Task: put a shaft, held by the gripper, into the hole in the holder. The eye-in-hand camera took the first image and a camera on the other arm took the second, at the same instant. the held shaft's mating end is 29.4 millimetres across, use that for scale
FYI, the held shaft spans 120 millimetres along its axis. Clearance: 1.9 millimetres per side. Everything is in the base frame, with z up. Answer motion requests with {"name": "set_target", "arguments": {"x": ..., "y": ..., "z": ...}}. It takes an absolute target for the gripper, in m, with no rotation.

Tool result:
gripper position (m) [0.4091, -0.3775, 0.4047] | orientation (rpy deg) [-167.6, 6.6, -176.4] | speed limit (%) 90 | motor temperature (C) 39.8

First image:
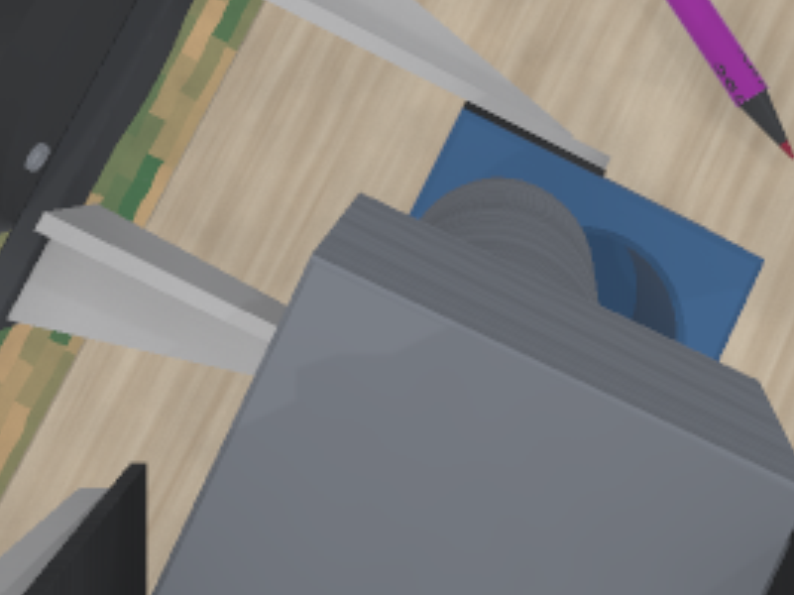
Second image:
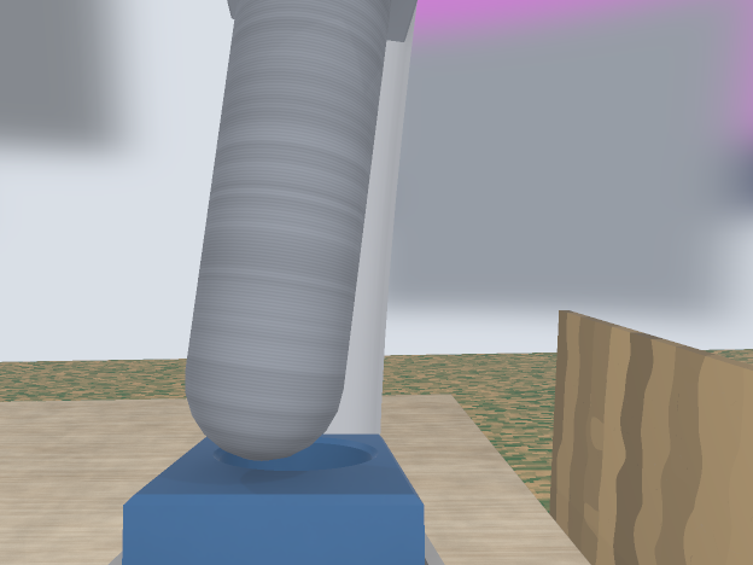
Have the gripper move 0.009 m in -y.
{"name": "set_target", "arguments": {"x": 0.4091, "y": -0.3865, "z": 0.4047}}
